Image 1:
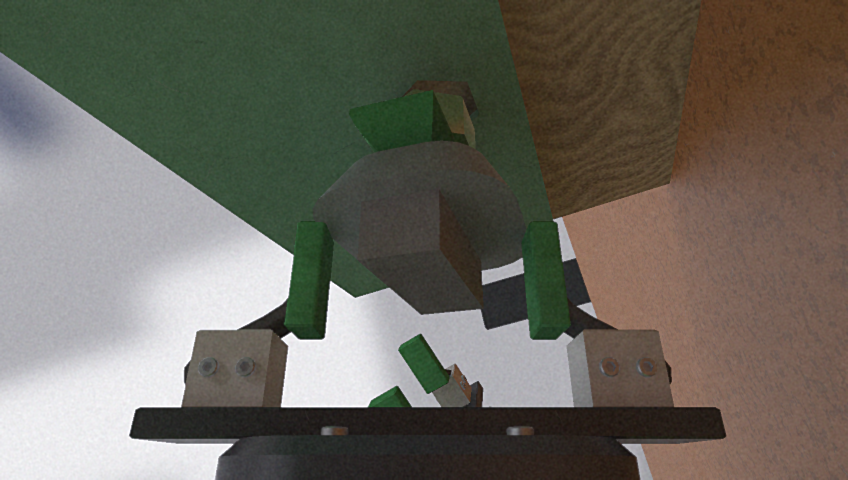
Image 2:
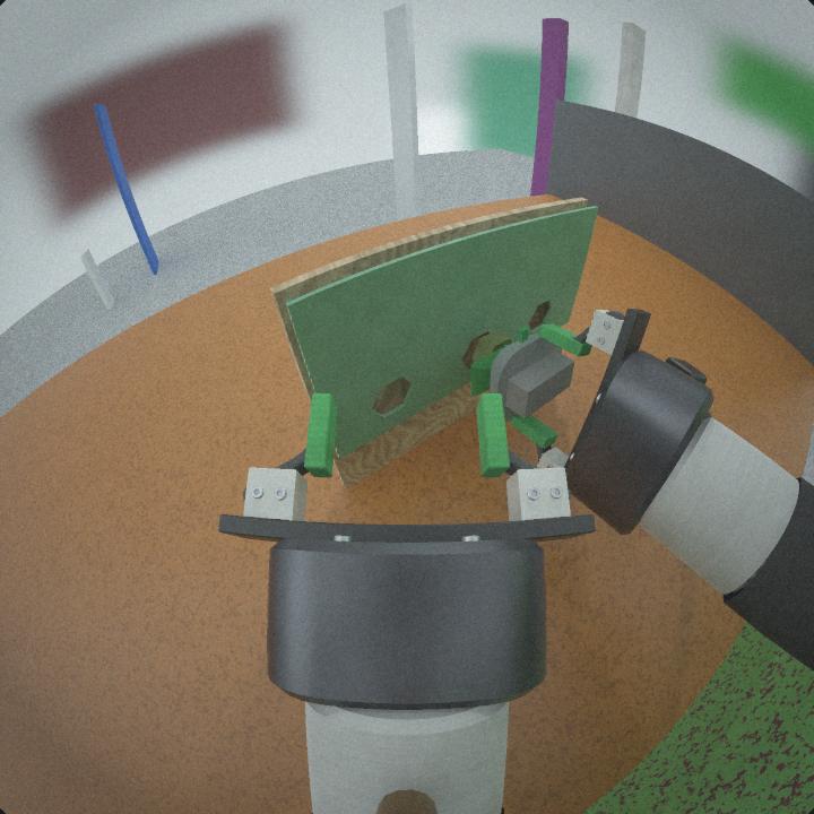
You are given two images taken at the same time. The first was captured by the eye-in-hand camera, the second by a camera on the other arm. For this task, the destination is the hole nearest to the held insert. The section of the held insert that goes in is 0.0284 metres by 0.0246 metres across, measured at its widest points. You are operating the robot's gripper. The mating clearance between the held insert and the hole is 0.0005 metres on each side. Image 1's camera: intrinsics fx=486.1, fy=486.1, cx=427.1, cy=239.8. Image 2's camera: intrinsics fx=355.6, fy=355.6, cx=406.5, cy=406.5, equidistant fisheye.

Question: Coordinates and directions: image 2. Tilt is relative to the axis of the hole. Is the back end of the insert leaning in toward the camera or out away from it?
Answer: toward

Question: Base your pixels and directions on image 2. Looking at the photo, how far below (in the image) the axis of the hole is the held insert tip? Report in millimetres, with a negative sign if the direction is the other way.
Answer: -3.4

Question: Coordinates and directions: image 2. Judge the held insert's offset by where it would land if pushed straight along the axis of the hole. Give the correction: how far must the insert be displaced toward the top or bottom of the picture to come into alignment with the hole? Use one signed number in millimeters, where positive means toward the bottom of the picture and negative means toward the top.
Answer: +3.4 mm

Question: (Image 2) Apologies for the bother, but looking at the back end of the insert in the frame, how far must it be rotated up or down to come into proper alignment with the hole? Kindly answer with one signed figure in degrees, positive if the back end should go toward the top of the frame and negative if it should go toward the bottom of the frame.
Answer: -6°

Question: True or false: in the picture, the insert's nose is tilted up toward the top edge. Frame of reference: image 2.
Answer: False

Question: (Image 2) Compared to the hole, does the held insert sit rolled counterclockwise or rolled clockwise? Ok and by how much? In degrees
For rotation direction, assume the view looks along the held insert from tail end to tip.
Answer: Clockwise, 1 degree

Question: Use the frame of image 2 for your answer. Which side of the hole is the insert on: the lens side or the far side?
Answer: the far side
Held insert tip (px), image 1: (428, 119)
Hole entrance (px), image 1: (434, 113)
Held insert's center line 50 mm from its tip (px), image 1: (428, 277)
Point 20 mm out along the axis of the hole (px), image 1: (445, 164)
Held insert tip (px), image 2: (486, 350)
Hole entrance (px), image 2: (478, 350)
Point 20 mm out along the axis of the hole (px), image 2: (500, 367)
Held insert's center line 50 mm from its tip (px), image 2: (547, 386)
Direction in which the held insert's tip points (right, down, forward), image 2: [-0.55, -0.50, 0.67]
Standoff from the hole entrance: 4.4 mm
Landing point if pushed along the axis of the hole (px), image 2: (482, 346)
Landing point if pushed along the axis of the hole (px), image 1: (426, 108)

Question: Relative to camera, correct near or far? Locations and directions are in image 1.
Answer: Far

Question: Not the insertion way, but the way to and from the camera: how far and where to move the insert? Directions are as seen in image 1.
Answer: 2.9 mm farther from the camera
